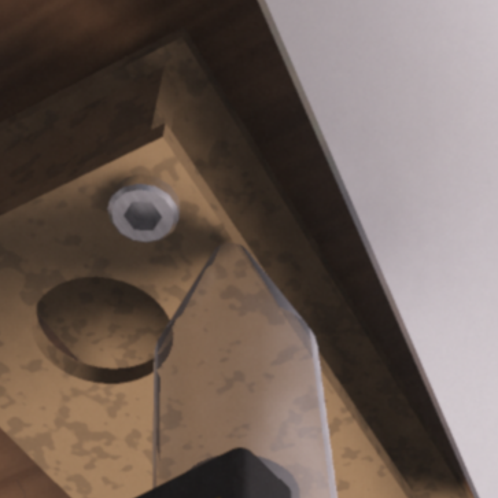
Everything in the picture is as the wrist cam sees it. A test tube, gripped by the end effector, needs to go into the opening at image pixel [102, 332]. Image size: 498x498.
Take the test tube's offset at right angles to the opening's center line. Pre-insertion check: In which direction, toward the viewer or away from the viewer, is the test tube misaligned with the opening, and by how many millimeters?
Toward the viewer, 14 mm
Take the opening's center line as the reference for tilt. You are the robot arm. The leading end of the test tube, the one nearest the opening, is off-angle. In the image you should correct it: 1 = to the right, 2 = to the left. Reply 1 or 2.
1
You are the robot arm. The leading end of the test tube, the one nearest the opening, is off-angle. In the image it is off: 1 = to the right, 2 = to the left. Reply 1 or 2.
2
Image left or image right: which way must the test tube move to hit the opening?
Image left
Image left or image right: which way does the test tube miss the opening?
Image right
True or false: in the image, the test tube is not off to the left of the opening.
True
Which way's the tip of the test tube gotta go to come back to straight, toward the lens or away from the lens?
Away
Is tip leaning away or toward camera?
toward
